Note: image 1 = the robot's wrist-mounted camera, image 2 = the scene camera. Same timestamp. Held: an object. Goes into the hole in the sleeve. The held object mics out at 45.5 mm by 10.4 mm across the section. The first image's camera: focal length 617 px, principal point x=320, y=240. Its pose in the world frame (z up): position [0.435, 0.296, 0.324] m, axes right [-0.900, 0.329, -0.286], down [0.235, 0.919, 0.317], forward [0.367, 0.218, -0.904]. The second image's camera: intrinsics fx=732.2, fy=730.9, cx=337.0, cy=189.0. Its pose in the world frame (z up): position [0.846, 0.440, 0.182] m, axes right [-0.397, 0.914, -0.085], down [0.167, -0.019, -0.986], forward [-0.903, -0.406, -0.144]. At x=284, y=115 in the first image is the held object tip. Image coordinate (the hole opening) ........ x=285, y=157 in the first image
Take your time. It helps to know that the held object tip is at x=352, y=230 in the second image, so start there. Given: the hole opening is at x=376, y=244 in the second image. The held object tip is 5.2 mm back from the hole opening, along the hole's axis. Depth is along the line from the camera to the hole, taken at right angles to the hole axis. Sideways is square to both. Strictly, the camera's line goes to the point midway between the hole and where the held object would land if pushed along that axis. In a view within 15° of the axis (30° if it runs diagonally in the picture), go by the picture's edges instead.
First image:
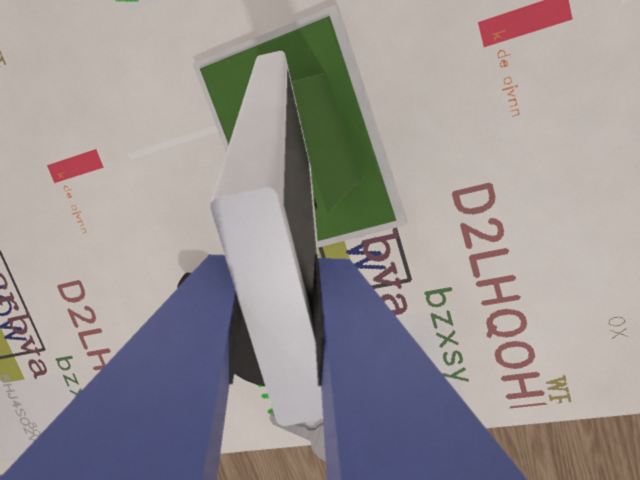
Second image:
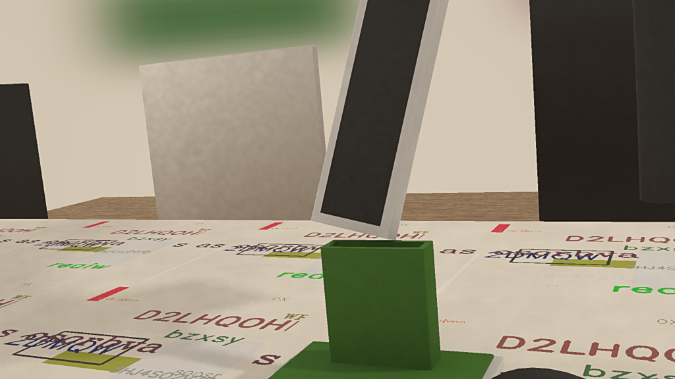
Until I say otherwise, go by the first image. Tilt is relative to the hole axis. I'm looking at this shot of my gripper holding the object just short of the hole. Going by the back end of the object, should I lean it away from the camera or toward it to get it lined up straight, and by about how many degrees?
Away from the camera, 14°
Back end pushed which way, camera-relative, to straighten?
Away from the camera.
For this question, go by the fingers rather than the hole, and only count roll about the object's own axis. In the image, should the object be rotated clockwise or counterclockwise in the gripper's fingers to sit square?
clockwise
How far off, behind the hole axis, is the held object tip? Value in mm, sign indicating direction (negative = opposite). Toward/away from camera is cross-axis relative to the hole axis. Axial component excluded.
-9.0
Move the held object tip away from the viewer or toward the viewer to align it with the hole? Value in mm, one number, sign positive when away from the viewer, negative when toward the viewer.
+9.0
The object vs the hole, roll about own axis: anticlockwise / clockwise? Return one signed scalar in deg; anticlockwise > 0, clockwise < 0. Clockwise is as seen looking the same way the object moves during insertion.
-9
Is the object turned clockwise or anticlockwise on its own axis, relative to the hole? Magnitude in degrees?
clockwise, 9°
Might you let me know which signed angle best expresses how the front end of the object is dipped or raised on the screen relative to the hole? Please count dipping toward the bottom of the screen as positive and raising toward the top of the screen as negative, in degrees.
-14°
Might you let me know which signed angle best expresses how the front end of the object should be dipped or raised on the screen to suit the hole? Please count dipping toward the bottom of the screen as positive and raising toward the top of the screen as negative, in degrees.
+14°
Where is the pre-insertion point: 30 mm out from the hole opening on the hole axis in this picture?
x=256, y=174
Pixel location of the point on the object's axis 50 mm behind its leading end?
x=282, y=157
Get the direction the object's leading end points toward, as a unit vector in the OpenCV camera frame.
[-0.04, -0.43, 0.90]
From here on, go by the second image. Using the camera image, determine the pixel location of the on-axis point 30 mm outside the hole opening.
x=371, y=182
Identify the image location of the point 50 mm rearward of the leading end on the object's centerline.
x=374, y=132
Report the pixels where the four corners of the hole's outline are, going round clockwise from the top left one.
x=327, y=246, x=336, y=241, x=425, y=242, x=418, y=247
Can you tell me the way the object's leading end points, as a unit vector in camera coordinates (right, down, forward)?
[-0.22, 0.98, -0.02]
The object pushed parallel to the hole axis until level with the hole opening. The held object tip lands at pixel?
x=353, y=240
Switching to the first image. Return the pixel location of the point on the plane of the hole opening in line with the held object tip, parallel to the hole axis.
x=289, y=113
